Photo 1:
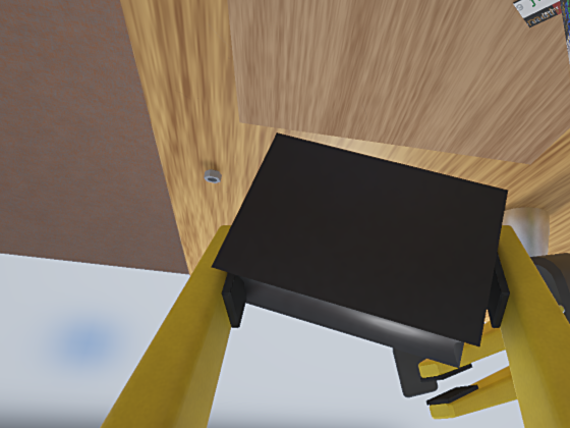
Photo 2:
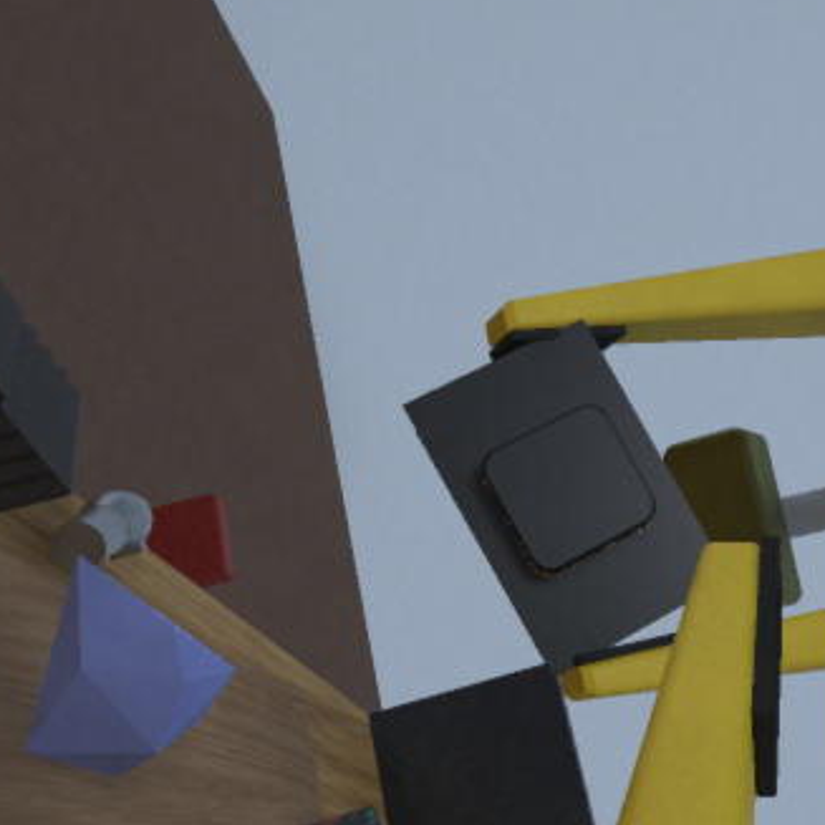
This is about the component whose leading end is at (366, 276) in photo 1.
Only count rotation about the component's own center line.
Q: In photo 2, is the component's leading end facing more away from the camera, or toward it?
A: toward
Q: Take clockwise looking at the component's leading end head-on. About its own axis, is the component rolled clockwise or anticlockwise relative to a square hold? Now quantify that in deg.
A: anticlockwise, 17°
